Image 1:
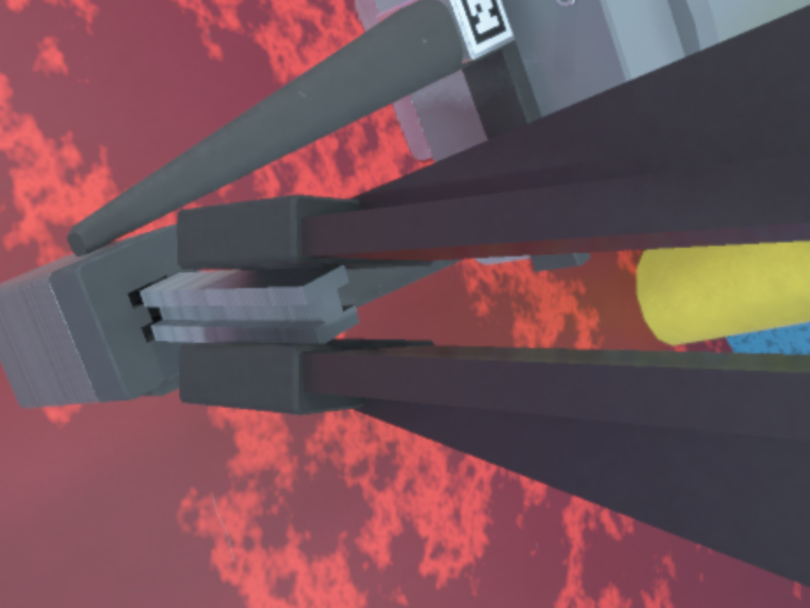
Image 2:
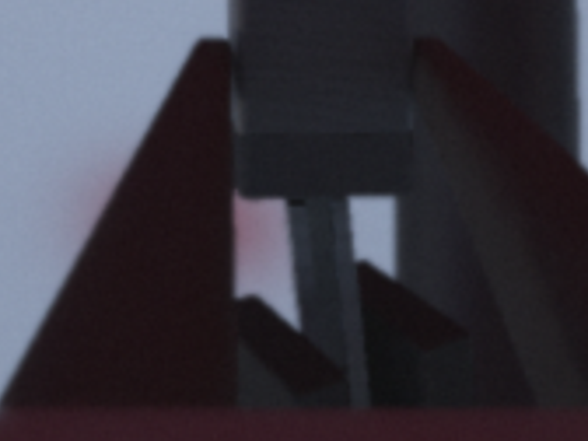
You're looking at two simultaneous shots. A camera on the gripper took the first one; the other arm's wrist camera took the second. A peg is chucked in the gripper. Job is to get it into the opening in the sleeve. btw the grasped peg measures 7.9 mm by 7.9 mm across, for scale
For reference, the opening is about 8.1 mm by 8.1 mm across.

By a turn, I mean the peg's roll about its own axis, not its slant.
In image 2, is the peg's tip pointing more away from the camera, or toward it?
toward
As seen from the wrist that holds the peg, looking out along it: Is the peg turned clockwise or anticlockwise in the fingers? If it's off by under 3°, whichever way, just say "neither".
anticlockwise
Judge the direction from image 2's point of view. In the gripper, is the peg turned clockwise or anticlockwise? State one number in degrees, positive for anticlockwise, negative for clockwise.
-21
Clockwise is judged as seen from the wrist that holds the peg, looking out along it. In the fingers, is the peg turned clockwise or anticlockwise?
anticlockwise
